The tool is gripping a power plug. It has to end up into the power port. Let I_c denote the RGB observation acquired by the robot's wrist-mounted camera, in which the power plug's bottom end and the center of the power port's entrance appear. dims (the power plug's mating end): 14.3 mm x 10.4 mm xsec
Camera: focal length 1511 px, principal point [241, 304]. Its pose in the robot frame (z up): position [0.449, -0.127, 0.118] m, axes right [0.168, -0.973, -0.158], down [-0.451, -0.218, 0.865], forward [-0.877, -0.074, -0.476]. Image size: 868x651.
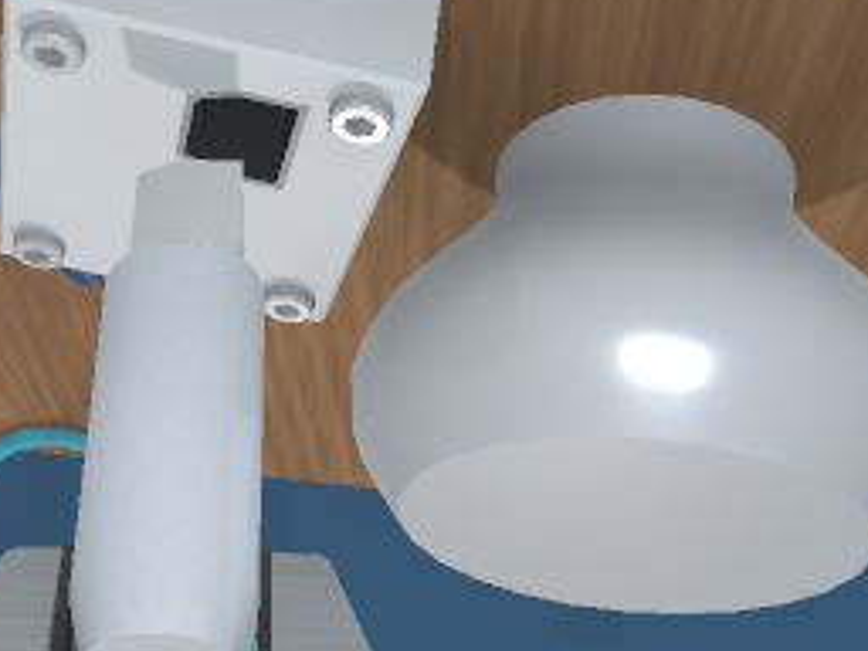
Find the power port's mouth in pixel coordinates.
[238, 137]

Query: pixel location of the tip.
[191, 210]

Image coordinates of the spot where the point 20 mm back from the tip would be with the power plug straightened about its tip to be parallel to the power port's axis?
[154, 385]

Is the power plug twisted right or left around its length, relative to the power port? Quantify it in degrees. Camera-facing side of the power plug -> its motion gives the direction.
10° left

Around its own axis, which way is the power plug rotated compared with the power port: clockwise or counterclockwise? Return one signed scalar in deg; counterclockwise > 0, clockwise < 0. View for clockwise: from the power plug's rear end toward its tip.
+10

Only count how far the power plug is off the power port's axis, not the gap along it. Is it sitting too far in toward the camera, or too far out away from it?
Too far in toward the camera

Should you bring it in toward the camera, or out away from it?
Out away from it

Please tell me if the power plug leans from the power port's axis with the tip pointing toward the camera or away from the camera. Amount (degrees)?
14° away

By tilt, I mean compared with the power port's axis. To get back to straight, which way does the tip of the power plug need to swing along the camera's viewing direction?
Toward the camera

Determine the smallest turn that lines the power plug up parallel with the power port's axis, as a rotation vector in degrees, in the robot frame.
[-5, -14, 0]

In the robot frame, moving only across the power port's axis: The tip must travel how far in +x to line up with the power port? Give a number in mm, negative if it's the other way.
-2

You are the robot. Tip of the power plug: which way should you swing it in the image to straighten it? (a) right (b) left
a

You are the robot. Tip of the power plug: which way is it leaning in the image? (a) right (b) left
b
